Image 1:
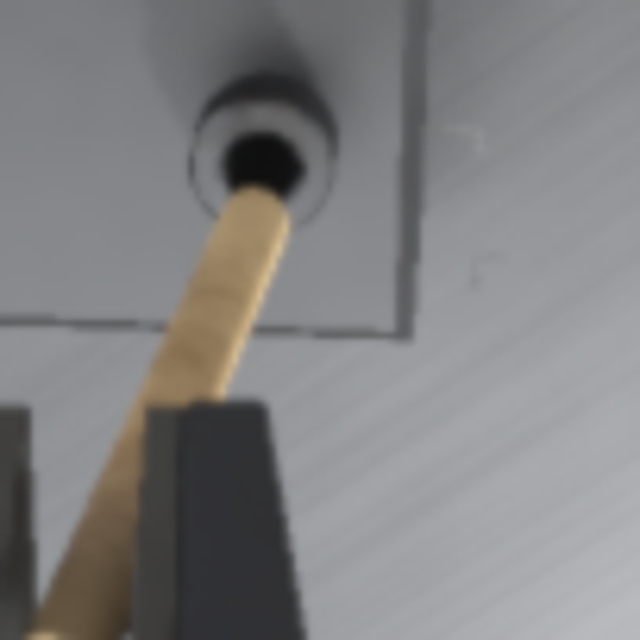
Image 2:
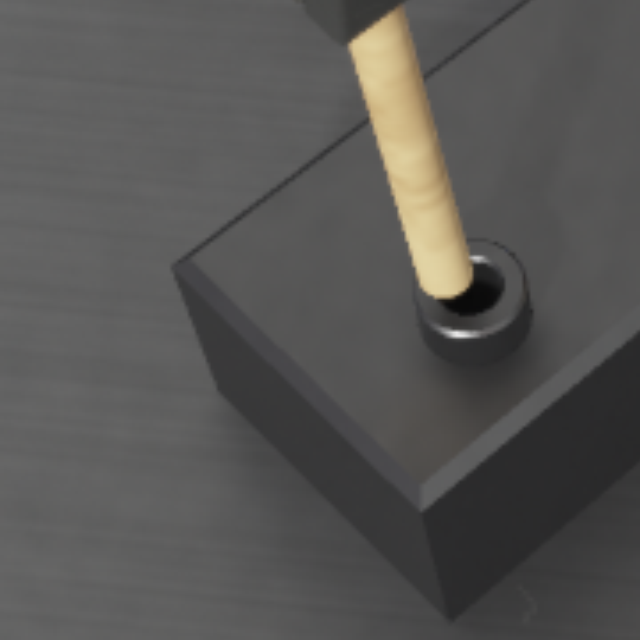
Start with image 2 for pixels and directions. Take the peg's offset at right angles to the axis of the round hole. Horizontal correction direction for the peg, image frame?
right

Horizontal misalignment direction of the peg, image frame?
left

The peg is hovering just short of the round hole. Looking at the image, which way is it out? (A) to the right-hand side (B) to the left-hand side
B

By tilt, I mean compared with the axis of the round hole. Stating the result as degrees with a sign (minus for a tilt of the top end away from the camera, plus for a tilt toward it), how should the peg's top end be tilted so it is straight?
+4°

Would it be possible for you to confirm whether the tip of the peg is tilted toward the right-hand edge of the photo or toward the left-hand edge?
It is tilted toward the right-hand edge.

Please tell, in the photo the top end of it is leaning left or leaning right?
left

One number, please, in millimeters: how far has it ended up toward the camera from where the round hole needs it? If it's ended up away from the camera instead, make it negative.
+1.0 mm

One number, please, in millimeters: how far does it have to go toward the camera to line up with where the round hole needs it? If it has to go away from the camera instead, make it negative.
-1.0 mm

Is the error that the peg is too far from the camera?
No
